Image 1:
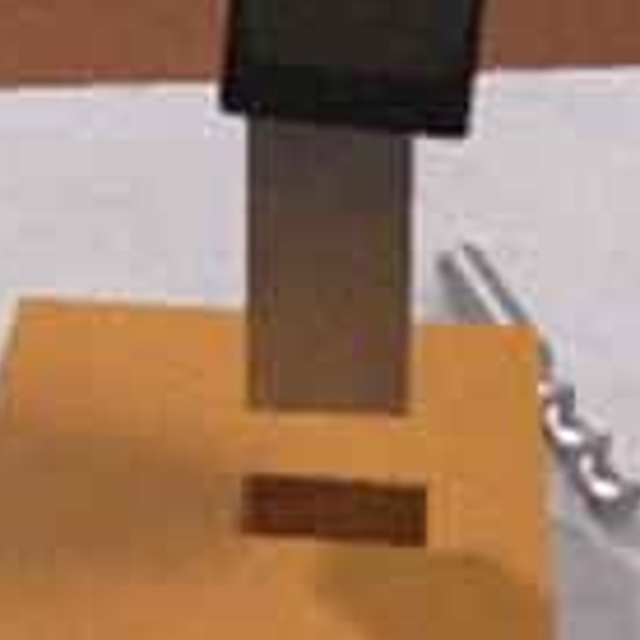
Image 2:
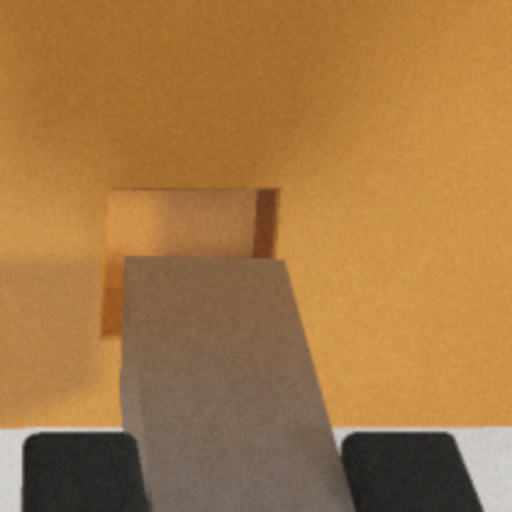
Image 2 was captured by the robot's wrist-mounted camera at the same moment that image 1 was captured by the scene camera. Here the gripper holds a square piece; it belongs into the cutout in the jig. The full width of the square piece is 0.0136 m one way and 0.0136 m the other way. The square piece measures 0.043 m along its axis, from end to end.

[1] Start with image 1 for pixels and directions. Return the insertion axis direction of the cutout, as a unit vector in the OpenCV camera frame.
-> [0.02, 0.97, 0.24]

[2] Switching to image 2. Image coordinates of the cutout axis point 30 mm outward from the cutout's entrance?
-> (242, 465)

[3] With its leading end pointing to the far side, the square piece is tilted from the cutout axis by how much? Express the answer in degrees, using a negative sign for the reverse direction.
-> 2.5

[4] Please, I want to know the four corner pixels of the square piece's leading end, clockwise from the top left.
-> (129, 258), (277, 261), (268, 389), (124, 385)

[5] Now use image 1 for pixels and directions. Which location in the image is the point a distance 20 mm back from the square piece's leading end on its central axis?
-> (331, 168)

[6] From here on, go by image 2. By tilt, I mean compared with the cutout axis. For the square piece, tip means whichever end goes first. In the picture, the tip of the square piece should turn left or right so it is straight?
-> left

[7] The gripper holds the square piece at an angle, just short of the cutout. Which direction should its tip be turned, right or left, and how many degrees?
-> Left, 2.4 degrees

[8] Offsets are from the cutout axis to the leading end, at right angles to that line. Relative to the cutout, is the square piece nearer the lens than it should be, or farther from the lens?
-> Nearer

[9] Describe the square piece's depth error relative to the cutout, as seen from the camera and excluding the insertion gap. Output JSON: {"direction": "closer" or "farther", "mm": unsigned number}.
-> {"direction": "closer", "mm": 1.1}

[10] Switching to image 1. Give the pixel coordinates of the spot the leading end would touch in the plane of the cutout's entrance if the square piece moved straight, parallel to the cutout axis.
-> (324, 510)

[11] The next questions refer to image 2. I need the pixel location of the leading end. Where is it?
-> (199, 324)

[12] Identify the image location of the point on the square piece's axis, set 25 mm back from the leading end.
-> (231, 500)

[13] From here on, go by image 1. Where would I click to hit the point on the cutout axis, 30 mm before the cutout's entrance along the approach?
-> (349, 179)

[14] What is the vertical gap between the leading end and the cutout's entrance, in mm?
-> 11.5 mm

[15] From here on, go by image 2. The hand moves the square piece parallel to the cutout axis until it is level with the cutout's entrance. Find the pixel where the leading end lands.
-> (182, 256)

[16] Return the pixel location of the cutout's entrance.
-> (188, 265)

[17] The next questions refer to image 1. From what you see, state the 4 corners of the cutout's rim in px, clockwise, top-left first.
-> (249, 471), (427, 484), (426, 547), (240, 533)

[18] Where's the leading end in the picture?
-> (329, 386)

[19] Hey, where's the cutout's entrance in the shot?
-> (335, 508)
